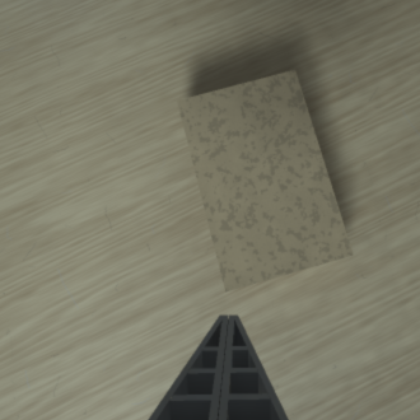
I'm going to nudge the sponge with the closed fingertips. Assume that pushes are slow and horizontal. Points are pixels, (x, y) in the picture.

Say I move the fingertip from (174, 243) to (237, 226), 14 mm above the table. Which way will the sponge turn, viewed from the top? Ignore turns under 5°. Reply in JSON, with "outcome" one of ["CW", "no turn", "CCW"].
{"outcome": "CCW"}
